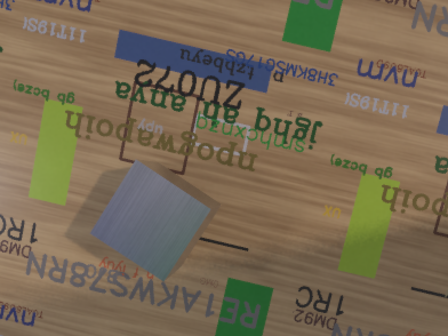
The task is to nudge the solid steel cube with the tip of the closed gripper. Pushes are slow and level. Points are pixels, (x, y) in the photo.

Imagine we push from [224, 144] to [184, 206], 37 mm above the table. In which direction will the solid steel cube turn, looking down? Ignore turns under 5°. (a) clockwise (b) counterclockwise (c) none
a
